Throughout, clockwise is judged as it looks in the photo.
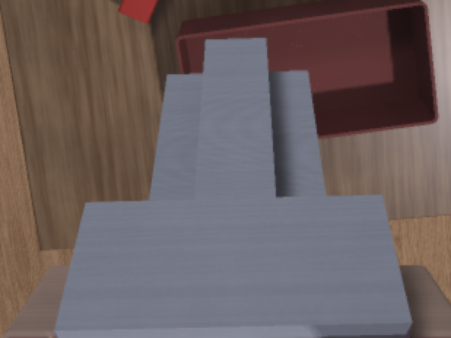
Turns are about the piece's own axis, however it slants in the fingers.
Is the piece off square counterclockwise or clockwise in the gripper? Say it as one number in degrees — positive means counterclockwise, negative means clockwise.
2
